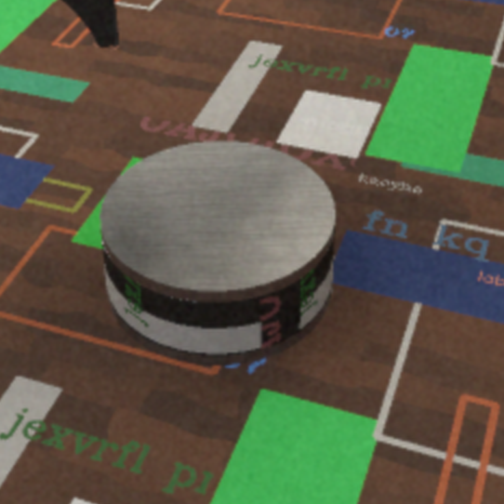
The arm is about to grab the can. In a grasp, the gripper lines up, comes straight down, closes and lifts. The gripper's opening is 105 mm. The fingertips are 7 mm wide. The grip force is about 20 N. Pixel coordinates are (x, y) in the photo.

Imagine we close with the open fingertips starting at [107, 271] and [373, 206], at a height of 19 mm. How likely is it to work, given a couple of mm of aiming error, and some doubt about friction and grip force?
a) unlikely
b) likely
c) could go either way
c
